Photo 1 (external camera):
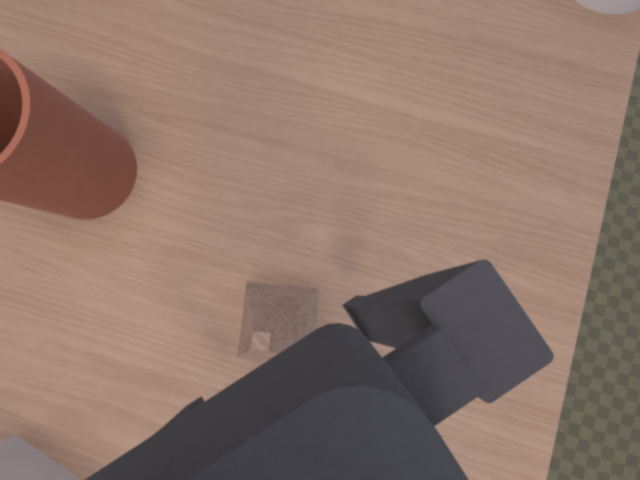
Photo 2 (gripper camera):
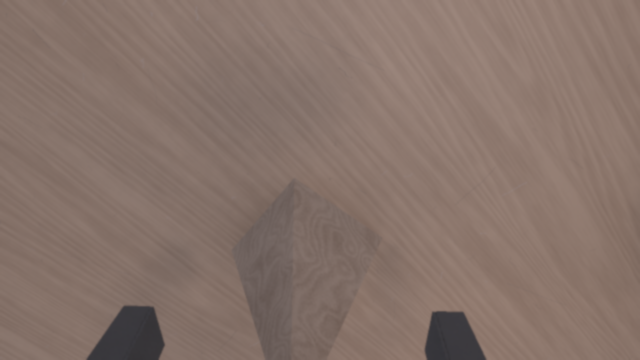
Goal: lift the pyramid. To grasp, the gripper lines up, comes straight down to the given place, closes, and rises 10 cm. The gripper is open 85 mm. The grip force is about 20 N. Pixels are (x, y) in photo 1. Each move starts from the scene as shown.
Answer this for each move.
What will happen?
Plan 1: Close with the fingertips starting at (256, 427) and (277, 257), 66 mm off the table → It's held firmly, and lifts cleanly.
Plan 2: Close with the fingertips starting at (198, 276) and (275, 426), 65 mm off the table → It slips out as the fingers close.
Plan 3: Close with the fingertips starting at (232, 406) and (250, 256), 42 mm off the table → It's held firmly, and lifts cleanly.
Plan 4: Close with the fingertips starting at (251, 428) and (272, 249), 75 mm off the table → The fingers miss it, and close on air.
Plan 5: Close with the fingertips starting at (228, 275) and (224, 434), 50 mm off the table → The fingers miss it, and close on air.
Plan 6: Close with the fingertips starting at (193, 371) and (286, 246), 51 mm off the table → It slips out as the fingers close.
